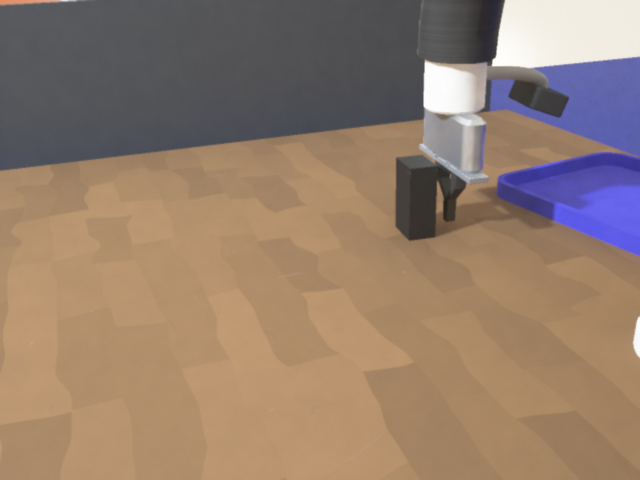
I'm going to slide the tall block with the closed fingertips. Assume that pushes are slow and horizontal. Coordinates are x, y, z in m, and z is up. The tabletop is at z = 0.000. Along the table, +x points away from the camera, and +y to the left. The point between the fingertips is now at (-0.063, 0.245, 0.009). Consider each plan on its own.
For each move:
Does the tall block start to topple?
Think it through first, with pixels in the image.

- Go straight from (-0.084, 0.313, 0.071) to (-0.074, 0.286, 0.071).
Center of mass: (415, 197)
Path: (387, 172) to (413, 168)
The push is 0.071 m up, and the edge of the base is 0.015 m past the center of mass.
Tipping takes table friction over about 0.2, and most tables have more.
Answer: Yes.

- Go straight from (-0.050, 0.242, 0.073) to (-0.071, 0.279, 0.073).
Center of mass: (415, 197)
Path: (451, 158) to (419, 165)
The push is 0.073 m up, and the edge of the base is 0.016 m past the center of mass.
Tipping takes table friction over about 0.2, and most tables have more.
Answer: Yes.
